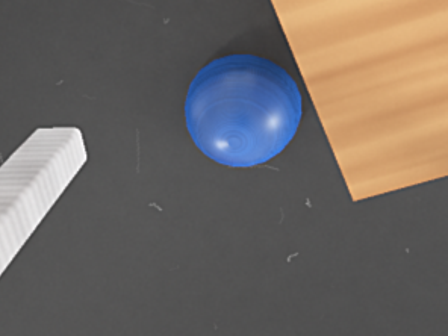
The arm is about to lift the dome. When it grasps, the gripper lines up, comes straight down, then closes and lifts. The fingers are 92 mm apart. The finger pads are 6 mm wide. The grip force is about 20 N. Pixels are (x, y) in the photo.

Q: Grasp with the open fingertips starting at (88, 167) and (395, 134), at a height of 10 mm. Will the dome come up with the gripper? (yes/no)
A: no
